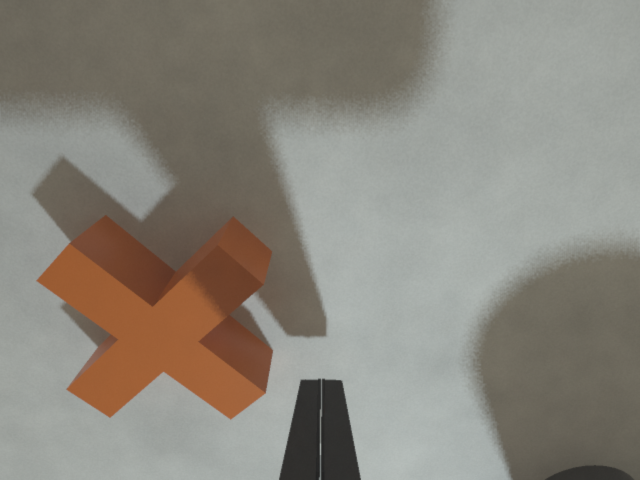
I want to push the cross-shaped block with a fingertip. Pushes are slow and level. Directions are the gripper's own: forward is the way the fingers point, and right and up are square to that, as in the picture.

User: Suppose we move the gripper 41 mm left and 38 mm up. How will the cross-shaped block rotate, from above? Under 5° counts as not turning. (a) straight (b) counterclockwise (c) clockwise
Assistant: b

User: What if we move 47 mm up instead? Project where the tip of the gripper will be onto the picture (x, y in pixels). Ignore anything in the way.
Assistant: [323, 267]

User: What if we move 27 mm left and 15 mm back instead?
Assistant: [237, 417]

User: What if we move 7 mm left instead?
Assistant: [301, 385]

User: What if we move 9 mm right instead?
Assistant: [347, 386]

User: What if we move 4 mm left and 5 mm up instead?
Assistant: [311, 375]

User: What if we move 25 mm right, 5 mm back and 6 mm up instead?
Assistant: [397, 384]

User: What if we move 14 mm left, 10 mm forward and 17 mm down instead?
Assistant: [285, 399]
